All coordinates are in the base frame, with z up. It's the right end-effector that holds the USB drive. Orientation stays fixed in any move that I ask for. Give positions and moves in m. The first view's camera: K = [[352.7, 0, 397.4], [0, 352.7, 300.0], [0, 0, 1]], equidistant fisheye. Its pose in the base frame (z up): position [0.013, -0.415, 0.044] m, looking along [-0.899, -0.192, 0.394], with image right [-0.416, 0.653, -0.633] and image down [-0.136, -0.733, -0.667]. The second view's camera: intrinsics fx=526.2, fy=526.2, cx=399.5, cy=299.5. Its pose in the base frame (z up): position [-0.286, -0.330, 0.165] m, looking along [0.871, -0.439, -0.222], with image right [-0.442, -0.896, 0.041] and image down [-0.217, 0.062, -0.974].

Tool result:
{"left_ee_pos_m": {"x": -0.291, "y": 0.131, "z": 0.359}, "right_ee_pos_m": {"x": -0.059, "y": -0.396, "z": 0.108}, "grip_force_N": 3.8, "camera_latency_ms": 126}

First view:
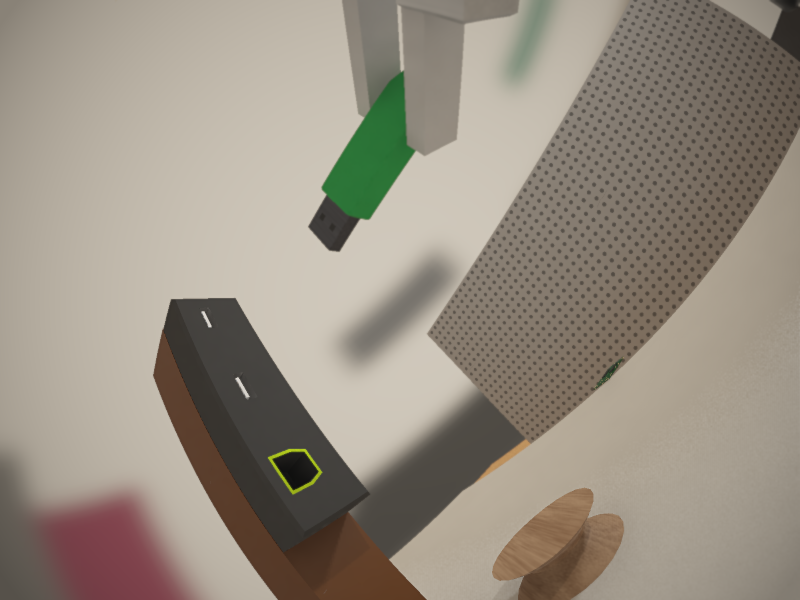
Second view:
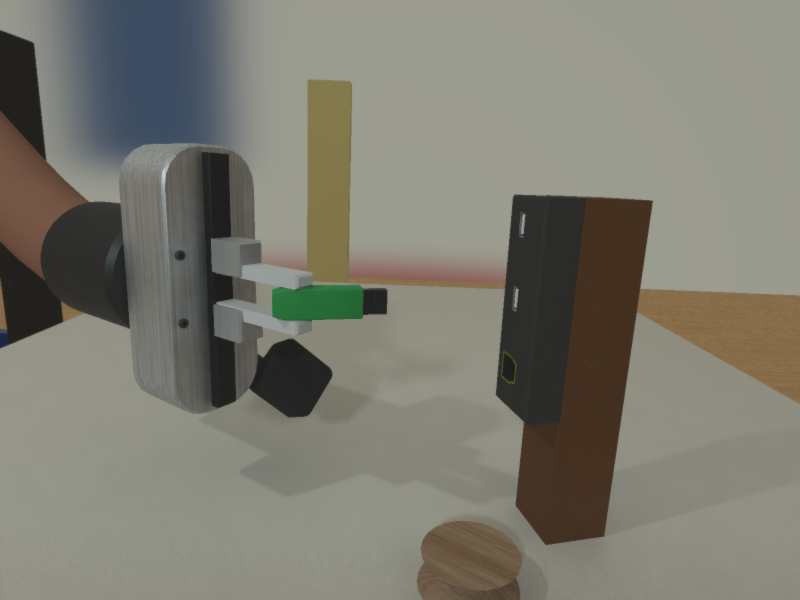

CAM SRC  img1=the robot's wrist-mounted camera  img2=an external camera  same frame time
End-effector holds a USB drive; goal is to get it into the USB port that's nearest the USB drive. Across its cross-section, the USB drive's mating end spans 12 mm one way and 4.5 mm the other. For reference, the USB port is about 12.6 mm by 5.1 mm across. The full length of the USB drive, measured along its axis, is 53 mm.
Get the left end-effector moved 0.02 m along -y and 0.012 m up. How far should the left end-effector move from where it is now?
{"x": 0.000, "y": -0.020, "z": 0.012}

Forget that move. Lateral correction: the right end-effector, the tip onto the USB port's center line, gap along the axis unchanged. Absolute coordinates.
{"x": -0.059, "y": -0.396, "z": 0.108}

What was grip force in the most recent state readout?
3.8 N
